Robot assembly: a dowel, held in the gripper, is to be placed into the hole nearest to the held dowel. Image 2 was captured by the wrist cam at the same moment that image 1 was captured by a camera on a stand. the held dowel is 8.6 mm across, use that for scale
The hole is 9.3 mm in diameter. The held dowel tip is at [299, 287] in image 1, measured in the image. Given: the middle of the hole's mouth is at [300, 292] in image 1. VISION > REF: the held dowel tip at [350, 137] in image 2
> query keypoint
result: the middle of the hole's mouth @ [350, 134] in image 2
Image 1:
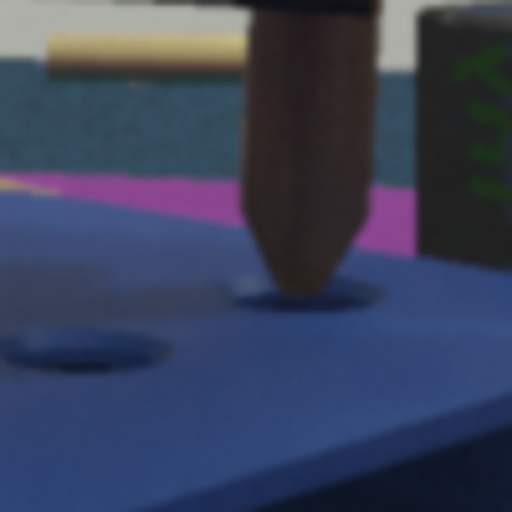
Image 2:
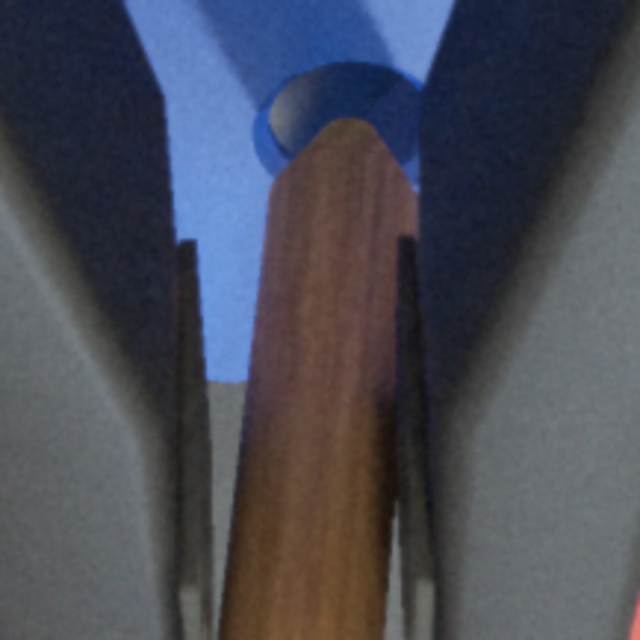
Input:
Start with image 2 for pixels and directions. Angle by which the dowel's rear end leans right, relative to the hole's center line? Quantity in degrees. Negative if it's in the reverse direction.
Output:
-6.2
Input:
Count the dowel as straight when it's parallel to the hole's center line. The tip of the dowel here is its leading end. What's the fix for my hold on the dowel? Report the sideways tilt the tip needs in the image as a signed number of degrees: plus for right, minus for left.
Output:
-6.2°
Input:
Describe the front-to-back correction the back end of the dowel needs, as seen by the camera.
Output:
Leaning toward the camera
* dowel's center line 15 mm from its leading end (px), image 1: [312, 61]
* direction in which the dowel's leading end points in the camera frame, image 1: [-0.04, 0.99, 0.15]
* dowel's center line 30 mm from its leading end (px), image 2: [308, 562]
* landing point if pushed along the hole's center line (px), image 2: [350, 133]
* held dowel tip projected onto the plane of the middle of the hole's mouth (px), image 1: [299, 292]
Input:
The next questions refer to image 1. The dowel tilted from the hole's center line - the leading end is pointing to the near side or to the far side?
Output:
far side
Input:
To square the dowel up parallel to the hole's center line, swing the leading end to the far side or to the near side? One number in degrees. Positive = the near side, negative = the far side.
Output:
6.0
